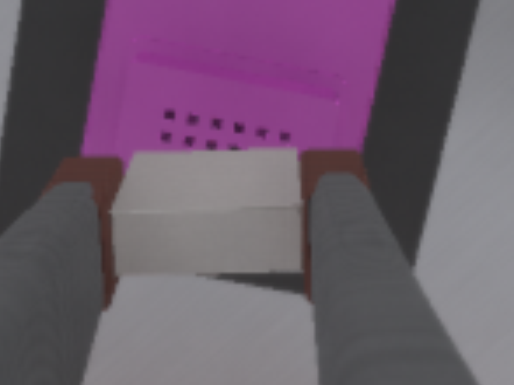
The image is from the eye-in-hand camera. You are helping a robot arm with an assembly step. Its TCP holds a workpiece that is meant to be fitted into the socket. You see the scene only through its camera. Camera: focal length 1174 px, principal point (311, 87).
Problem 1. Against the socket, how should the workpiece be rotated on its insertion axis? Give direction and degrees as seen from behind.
Clockwise 13°
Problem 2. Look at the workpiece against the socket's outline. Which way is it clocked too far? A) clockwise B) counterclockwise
B
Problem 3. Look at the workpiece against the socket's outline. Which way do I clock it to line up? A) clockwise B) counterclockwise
A
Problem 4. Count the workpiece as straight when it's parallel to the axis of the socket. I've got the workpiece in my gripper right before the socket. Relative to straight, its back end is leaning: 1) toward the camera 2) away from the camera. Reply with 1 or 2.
1
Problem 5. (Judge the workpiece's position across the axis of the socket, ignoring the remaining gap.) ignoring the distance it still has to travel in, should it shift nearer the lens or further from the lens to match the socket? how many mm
nearer the lens, 1 mm
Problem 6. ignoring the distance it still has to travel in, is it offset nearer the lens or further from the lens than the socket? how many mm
further from the lens, 1 mm
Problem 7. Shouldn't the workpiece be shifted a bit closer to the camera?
Yes
